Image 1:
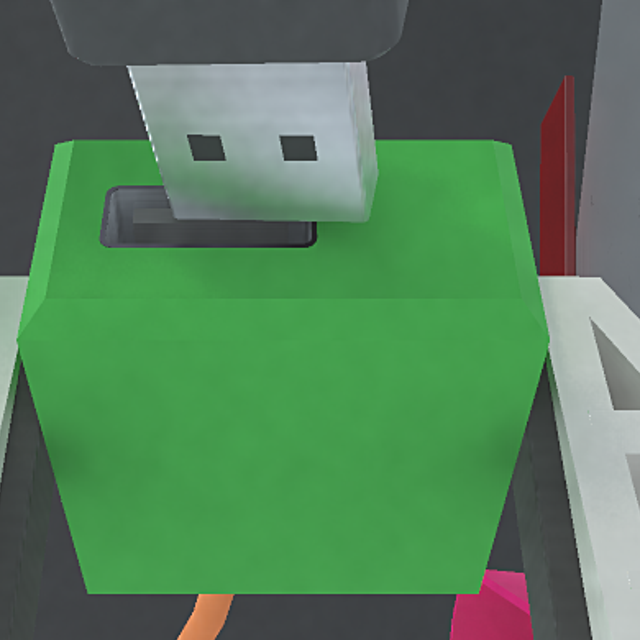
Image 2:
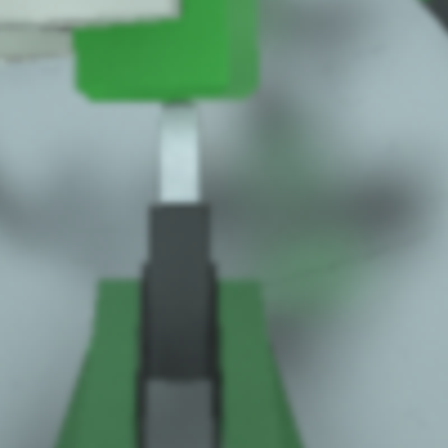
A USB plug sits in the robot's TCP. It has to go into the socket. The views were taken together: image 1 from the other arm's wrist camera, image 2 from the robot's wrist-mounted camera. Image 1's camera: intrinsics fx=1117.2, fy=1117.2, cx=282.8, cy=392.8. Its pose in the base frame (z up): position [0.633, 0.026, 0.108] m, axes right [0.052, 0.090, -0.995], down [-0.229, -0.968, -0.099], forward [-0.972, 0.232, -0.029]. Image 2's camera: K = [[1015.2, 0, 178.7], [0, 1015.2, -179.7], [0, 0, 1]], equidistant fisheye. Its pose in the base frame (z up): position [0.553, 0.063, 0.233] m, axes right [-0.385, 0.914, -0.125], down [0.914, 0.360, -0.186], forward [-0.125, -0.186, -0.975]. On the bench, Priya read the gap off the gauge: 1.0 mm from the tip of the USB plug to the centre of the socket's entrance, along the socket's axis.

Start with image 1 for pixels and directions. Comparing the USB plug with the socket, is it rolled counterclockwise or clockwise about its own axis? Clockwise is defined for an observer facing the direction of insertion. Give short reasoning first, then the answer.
Across its tip, its midline runs from [181, 196] to [374, 198]
Matched to the socket, that would run from [179, 208] to [375, 186]
So it's rolled about 11° clockwise
Answer: Clockwise
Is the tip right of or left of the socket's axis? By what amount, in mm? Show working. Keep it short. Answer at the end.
Tip at [276, 197], socket at [209, 216]
Gap along the axis ≈ 1.0 mm
Pushed straight in, it lands at [276, 210]
Its miss has a component of 66.7 px right
Scale that way ≈ 16.39 px/mm
Offset = 66.7 / 16.39 = 4.1 mm
Answer: Right, 4.1 mm
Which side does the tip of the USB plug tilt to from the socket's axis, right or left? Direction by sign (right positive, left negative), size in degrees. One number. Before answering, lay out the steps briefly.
Tip at [276, 197]
10 mm back along its center line: [246, 57]
If it were straight, that would be at [275, 55]
The difference has a component of 28.3 px left
At about 18.68 px/mm, that's 28.3 / 18.68 = 1.5 mm
Its tail end leans asin(1.5 / 10) = 9° that way, so its tip points right
Answer: +9
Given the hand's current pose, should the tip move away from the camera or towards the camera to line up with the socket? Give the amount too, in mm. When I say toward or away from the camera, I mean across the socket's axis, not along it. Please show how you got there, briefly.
Image 1: tip at [276, 197], socket at [209, 216]
Image 2: tip at [179, 110], socket at [168, 102]
Let g be the gap along the axis, d the offset away from image 1's camera, and s the offset to the right in image 1
s ≈ 4.1 mm
In image 1 it looks 0.9 mm out along the axis: 0.74 g + 0.67 d - 0.03 s = 0.9
In image 2 it looks 1.3 mm across the axis (right is positive): 0.97 d + 0.24 s = 1.3
Solving: g = 1.1 mm, d = 0.3 mm
Answer: Towards, 0.3 mm
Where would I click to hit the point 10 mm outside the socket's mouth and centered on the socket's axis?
[200, 77]
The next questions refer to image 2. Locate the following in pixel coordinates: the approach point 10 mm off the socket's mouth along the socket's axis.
[170, 184]
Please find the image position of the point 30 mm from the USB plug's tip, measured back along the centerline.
[179, 351]
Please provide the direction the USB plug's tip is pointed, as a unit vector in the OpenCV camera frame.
[0.00, -0.91, 0.41]
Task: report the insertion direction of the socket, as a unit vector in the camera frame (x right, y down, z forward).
[-0.03, -0.96, 0.27]
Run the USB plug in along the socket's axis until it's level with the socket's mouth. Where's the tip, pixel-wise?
[179, 101]
